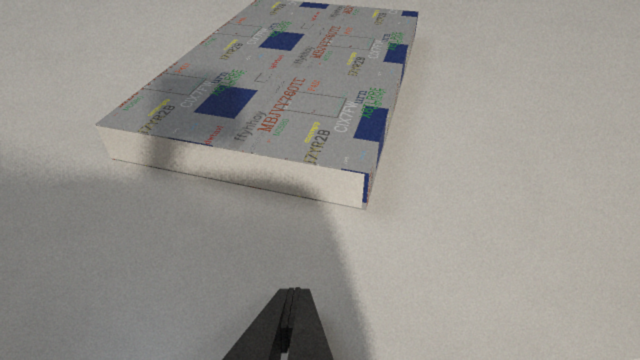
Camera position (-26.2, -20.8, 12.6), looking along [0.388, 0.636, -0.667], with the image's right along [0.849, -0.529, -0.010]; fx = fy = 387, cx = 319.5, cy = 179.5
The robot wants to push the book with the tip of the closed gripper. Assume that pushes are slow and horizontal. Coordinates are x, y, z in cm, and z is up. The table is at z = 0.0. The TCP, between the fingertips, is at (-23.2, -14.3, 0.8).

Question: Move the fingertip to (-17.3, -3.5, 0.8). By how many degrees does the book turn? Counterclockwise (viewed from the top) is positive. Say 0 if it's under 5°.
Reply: 0
